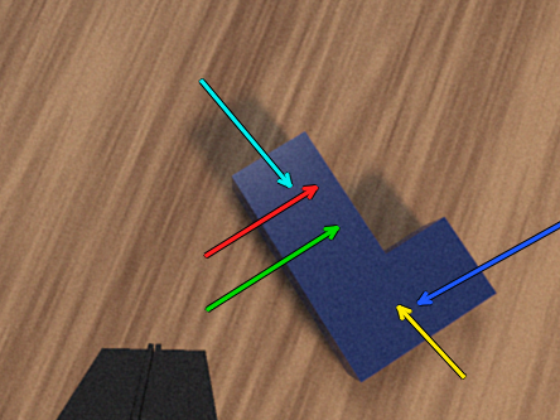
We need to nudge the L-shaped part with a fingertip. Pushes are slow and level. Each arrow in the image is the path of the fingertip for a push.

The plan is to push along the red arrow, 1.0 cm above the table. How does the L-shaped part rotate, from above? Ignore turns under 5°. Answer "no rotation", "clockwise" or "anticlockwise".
clockwise
